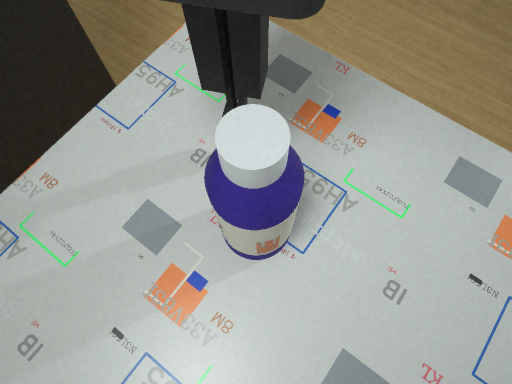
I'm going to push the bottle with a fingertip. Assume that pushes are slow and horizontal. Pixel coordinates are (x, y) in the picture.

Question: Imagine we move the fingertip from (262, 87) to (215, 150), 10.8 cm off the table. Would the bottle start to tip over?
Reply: Yes.
